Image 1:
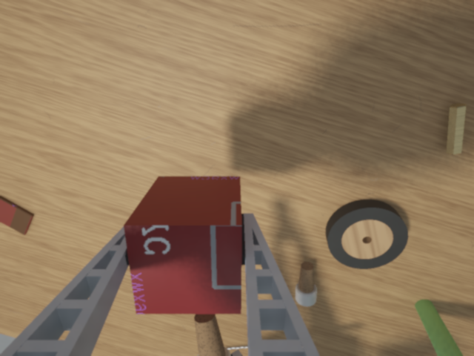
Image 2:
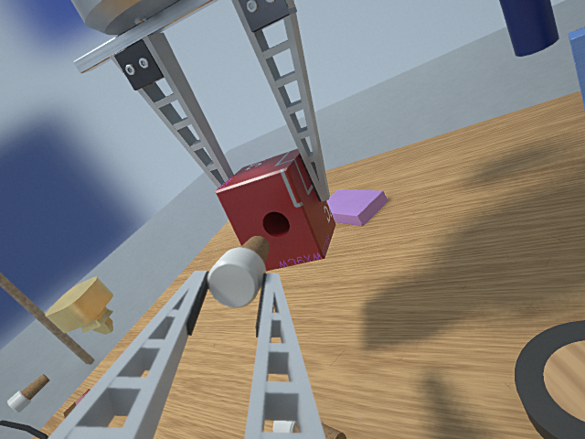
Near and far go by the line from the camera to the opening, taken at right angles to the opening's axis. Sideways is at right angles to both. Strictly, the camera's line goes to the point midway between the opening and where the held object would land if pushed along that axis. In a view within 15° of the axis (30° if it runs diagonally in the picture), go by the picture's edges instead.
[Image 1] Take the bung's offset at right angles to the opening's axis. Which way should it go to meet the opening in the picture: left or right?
Right
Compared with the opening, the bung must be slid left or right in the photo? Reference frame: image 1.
Right
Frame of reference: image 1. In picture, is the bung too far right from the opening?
No
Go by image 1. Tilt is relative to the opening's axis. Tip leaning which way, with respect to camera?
Away from the camera.
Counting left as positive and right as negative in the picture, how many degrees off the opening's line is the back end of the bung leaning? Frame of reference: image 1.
-8°
